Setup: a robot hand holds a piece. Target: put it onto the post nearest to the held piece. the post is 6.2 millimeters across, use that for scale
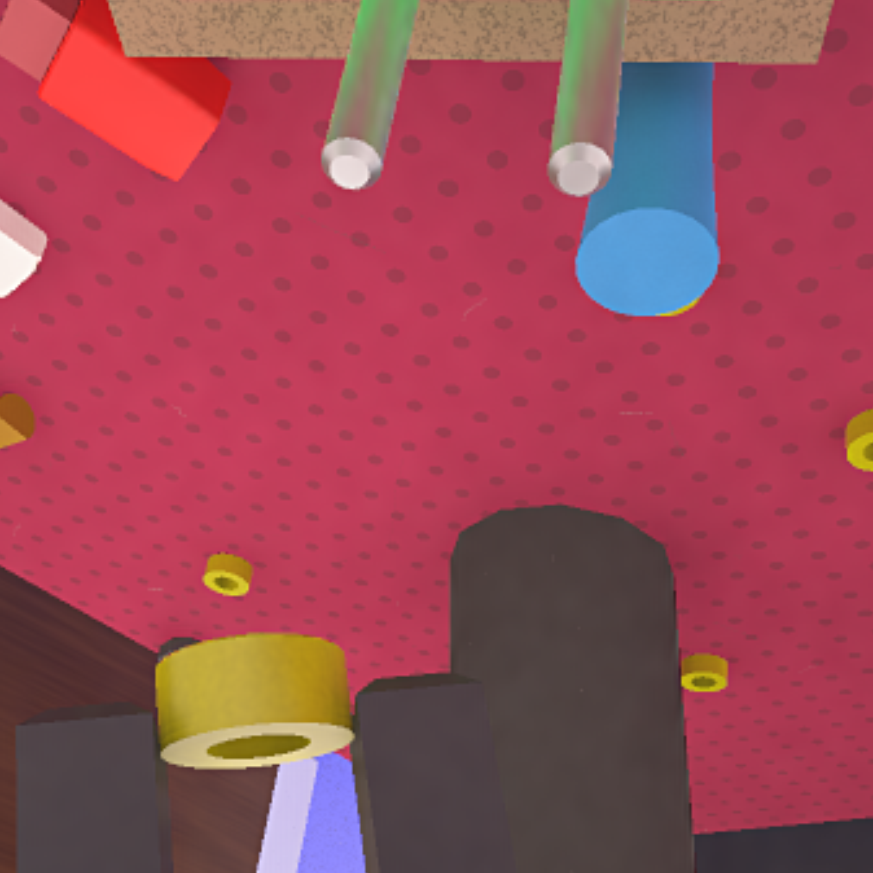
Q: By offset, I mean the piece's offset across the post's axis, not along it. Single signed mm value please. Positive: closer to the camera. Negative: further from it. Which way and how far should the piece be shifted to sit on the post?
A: 2.0

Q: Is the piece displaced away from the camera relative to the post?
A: Yes

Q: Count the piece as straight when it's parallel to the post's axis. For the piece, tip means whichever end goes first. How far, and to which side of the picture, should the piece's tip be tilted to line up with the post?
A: 18° to the right

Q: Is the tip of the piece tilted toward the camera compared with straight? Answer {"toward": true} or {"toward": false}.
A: {"toward": true}

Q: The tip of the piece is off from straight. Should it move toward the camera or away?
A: away

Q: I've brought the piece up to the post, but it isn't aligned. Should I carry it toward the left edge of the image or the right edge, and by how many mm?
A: The left edge, 1.5 mm
